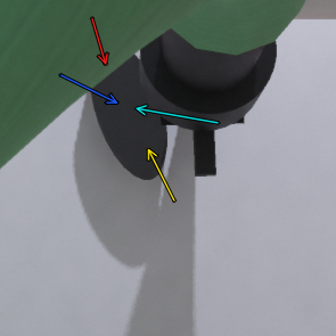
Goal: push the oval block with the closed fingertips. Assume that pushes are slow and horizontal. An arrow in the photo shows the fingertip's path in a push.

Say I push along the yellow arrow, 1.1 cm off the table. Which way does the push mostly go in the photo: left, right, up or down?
up

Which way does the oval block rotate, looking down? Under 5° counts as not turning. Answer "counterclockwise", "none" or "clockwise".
none
